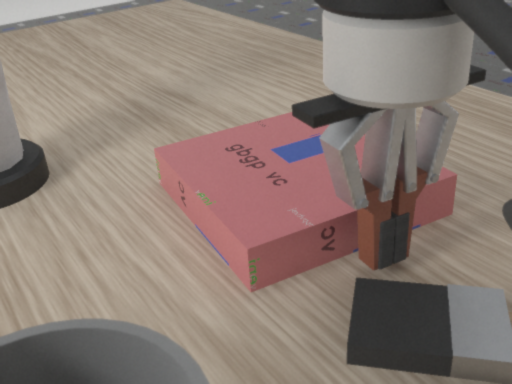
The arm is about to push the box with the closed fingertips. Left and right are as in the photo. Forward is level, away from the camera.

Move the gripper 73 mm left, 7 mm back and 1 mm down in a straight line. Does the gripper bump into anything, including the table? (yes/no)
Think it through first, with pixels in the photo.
Path of the gripper's tip: (383, 257) to (251, 272)
Height above the table: 8 mm to 7 mm
After 34 mm, a finger hits the box at (310, 226).
Answer: yes
